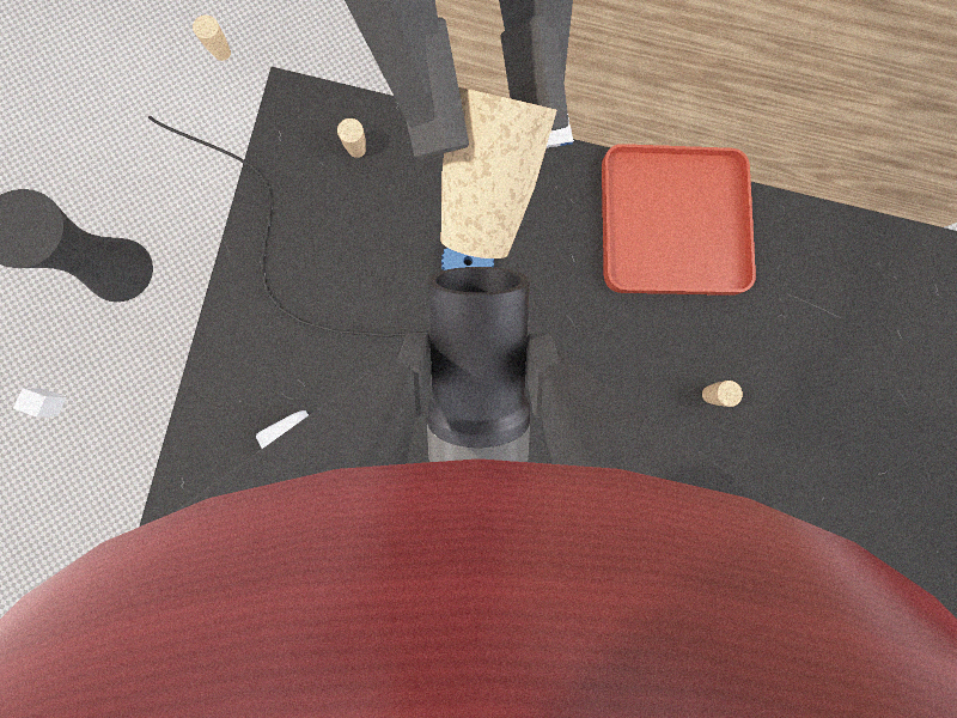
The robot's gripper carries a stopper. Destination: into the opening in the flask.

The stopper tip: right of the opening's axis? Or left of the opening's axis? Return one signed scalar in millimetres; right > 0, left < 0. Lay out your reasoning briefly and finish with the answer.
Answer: Leading end at (474,246), opening at (478,279)
Gap along the axis ≈ 7.6 mm
Pushed straight in, it lands at (474,281)
Its miss has a component of 3.7 px left
Scale that way ≈ 4.5 px/mm
Offset = 3.7 / 4.5 = 0.8 mm
Answer: -0.8

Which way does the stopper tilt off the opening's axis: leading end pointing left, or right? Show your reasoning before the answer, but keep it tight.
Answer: Leading end at (474,246)
20 mm back along its center line: (494,147)
If it were straight, that would be at (474,145)
The difference has a component of 20.3 px right
At about 5.09 px/mm, that's 20.3 / 5.09 = 4.0 mm
Its rear end leans asin(4.0 / 20) = 12° that way, so its leading end points left
Answer: Left

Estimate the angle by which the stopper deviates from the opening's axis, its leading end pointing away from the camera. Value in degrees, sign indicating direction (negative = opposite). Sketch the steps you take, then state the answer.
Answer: If it were straight, the stopper would be seen about 78° from end-on
It's seen about 75° from end-on
Its rear end leans 78 - 75 = 3° closer to the camera, so its leading end points farther from the camera
Answer: 3
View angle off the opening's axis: 74 deg
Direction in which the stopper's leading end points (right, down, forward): [-0.20, 0.87, 0.46]
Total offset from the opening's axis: 1.7 mm
